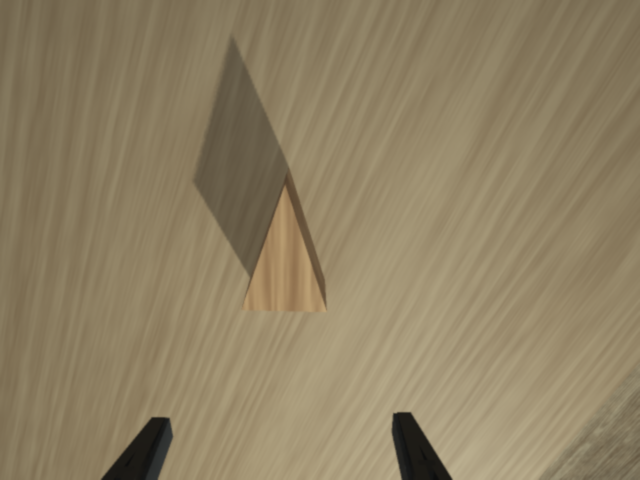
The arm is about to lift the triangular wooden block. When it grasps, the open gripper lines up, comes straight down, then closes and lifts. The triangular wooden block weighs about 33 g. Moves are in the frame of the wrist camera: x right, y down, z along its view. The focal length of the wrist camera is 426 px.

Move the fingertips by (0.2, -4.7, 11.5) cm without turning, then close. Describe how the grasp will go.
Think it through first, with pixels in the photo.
Open fingertips: (246, 253) and (360, 251)
Their height above the table: 1.0 cm
Way in: clear.
The fingers overlap it by 2.6 cm from their tips.
Width at the pads: 3.2 cm
Once gripped, the pads press on it about 20° from head-on.
Weight: about 33 g
Center of mass: (286, 257), 0.1 cm horizontally from the middle of where it's gripped
The pads can hold that.
Answer: It's held firmly, and lifts cleanly.

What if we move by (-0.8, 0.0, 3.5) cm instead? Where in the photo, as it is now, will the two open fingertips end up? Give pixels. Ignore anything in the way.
(184, 385) and (356, 382)
